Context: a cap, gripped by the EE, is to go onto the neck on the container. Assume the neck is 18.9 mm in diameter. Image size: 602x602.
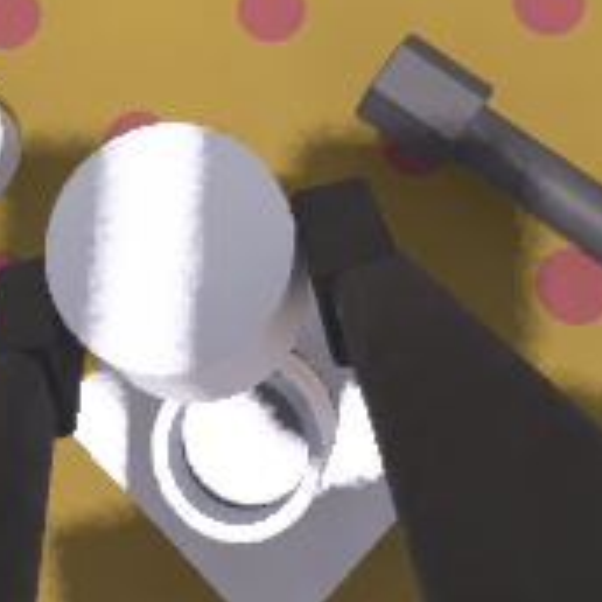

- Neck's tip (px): (236, 449)
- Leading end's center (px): (196, 285)
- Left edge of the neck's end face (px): (151, 448)
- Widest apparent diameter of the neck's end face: 184 px
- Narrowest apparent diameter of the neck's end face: 170 px
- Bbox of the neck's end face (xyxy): [151, 359, 322, 542]
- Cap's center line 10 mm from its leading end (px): (181, 263)
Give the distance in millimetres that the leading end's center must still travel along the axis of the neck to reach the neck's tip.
Can't tell exactly from nearly end-on: about 3 to 19 mm. A side view would help.
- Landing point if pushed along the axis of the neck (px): (202, 288)
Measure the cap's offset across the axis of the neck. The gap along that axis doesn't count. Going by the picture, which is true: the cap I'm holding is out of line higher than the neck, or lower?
higher
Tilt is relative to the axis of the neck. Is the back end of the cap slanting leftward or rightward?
It slants leftward.
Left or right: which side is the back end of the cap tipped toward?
Left
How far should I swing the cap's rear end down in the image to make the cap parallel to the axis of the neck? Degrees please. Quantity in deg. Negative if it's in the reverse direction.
11
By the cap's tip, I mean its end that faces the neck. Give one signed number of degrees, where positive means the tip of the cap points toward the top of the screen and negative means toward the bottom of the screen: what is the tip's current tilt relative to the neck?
-11
